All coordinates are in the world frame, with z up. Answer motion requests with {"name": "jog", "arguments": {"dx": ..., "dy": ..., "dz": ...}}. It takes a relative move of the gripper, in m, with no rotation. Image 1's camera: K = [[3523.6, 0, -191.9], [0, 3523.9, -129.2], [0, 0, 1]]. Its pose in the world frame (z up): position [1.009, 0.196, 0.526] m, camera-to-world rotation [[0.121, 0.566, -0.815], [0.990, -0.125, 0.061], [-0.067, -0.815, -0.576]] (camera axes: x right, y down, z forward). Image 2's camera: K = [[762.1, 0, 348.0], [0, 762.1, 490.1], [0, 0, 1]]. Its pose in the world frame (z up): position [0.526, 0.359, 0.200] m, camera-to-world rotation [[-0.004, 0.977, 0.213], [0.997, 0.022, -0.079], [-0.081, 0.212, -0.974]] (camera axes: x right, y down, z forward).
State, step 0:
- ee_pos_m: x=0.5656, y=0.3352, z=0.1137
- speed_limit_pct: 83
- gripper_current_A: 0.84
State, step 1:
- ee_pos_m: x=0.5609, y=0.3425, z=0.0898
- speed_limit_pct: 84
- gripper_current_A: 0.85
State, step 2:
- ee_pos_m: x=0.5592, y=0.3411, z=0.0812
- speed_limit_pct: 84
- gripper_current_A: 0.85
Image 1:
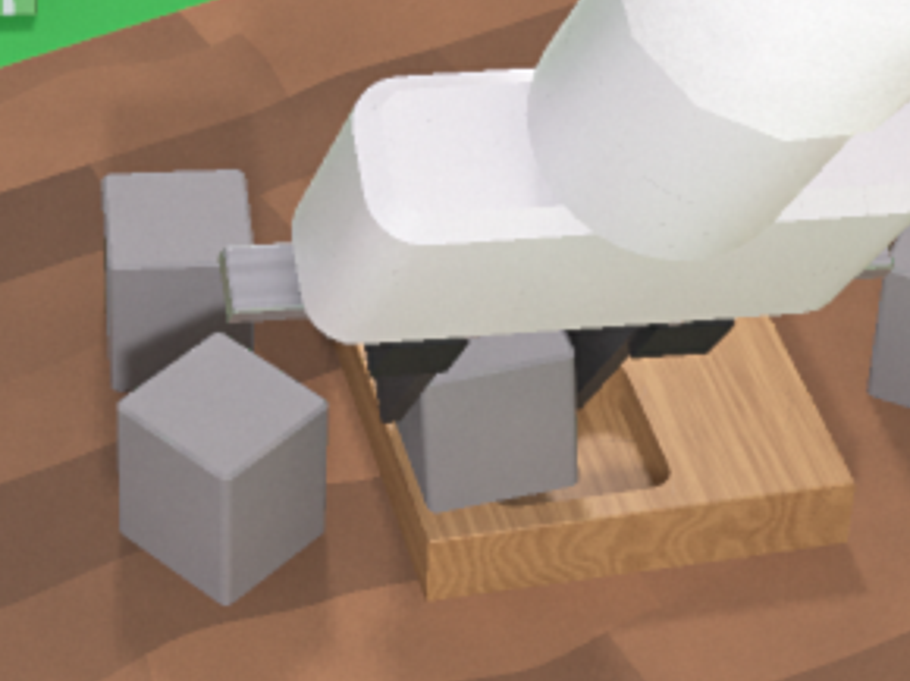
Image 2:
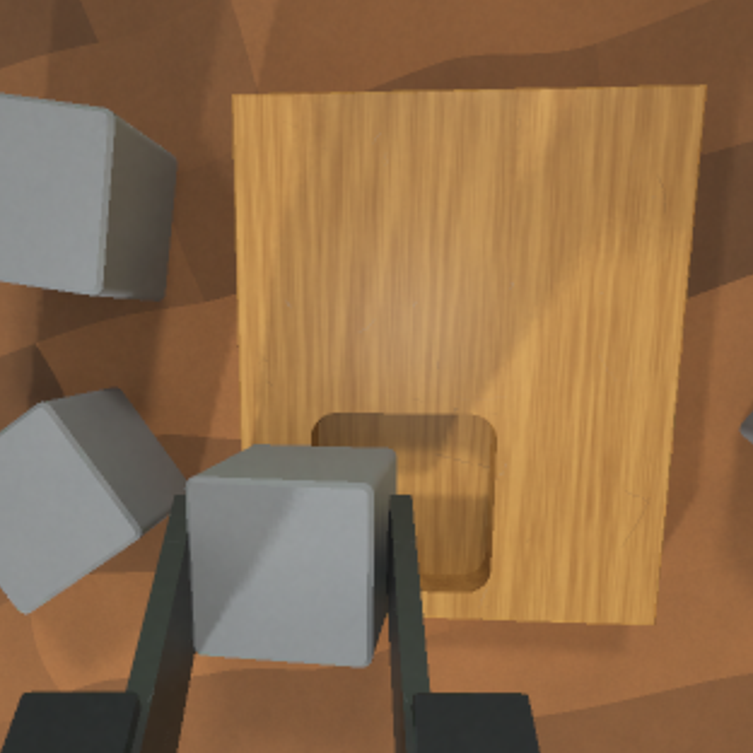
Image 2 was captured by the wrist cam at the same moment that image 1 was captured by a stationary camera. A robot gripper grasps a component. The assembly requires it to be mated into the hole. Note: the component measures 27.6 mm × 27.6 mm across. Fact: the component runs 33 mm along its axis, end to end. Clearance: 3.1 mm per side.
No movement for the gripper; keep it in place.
{"name": "jog", "arguments": {"dx": 0.0000, "dy": 0.0000, "dz": 0.0000}}
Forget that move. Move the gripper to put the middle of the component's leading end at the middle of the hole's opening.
{"name": "jog", "arguments": {"dx": -0.0028, "dy": 0.0147, "dz": -0.0012}}
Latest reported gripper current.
0.85 A
